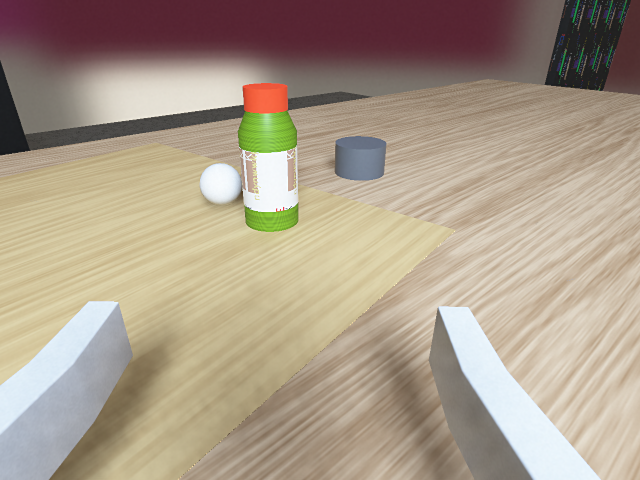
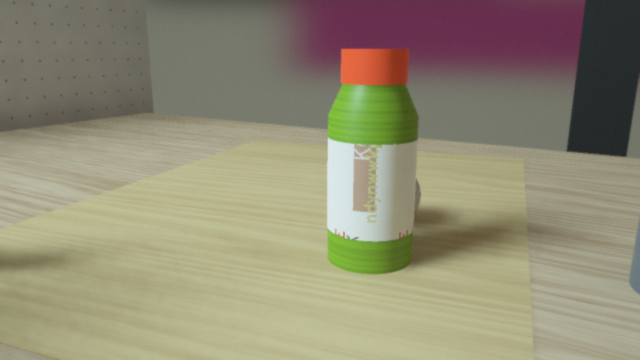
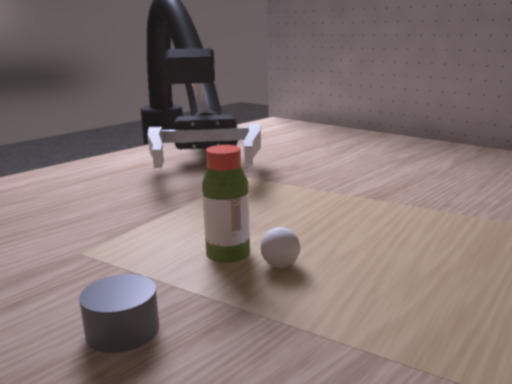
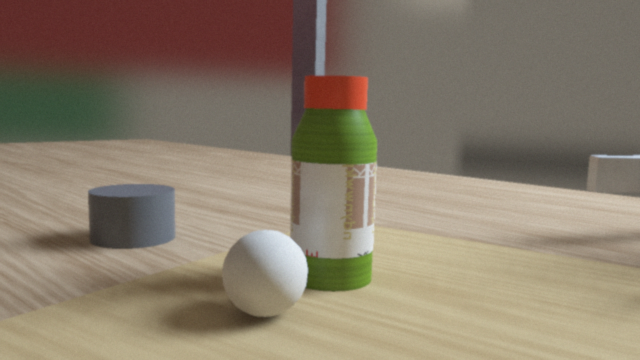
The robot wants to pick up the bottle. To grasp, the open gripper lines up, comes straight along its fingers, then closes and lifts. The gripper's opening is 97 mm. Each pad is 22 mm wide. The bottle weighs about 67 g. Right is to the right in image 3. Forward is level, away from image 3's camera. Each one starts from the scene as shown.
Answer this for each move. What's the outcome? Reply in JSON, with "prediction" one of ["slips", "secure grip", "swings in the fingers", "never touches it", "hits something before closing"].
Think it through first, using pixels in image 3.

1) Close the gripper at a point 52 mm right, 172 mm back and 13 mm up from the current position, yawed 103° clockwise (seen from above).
Open fingertips: [232, 215] and [253, 176]
Their height above the table: 55 mm
Way in: clear.
The fingers overlap it by 4 mm from their tips.
They meet a corner or a slope.
That's too steep for friction to hold.
Answer: {"prediction": "slips"}

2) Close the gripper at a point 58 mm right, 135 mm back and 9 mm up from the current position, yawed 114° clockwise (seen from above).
Open fingertips: [231, 201] and [268, 169]
Their height above the table: 51 mm
Way in: a finger hits the bottle at [239, 189].
Answer: {"prediction": "hits something before closing"}

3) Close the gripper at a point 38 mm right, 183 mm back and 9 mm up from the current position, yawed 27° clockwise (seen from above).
Open fingertips: [175, 196] and [282, 209]
Their height above the table: 51 mm
Way in: clear.
The fingers overlap it by 31 mm from their tips.
Width at the pads: 37 mm
Once gripped, the pads press on it head-on.
Weight: about 67 g
Center of mass: [226, 207]
The pads can hold that.
Answer: {"prediction": "secure grip"}

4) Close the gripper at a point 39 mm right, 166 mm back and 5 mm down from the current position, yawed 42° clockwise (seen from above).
Open fingertips: [188, 200] and [275, 223]
Their height above the table: 37 mm
Way in: a finger hits the ball at [290, 231].
Answer: {"prediction": "hits something before closing"}
